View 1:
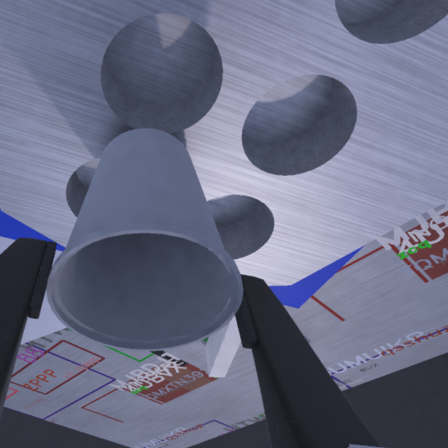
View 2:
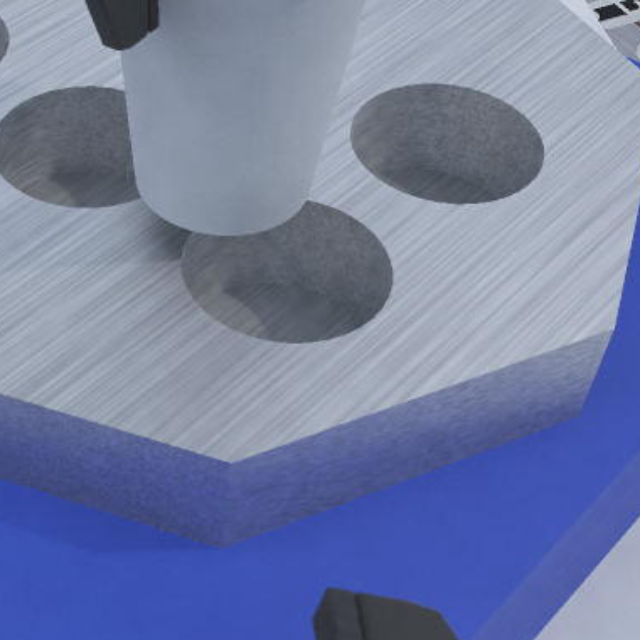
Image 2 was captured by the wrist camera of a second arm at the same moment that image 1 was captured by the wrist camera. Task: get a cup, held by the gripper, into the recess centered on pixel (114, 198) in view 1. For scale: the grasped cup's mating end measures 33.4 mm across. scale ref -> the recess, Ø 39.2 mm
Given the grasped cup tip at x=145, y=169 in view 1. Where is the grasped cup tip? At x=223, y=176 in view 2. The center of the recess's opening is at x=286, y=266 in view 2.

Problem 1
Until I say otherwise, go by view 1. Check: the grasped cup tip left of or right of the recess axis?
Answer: right

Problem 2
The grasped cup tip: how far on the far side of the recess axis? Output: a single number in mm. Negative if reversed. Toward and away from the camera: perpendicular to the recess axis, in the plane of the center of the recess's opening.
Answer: -18.6
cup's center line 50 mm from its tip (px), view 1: x=144, y=276
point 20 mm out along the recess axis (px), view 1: x=111, y=232
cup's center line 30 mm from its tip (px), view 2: x=234, y=41
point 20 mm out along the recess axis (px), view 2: x=298, y=181
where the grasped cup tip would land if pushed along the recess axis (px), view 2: x=221, y=200
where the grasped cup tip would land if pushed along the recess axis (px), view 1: x=145, y=161
